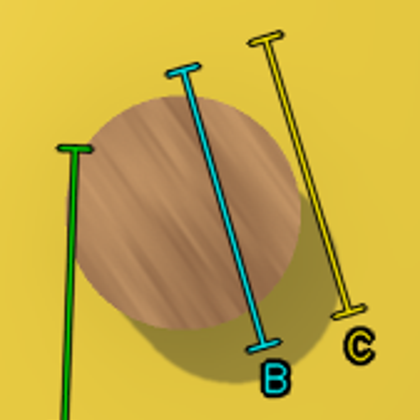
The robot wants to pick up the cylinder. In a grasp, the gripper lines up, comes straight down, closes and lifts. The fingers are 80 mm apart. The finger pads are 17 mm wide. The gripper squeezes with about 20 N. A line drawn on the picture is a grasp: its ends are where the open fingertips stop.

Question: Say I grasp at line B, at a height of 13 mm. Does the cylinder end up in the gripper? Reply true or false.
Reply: true
